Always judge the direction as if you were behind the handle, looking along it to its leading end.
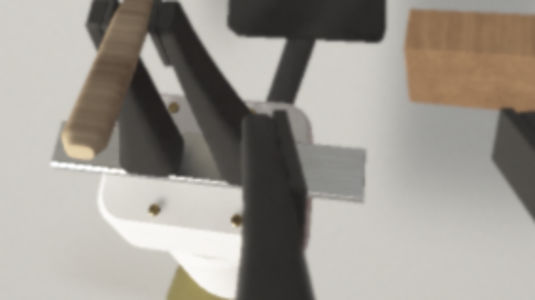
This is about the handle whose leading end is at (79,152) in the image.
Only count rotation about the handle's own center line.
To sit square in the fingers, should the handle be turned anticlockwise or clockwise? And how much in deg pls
Clockwise, 7.3°
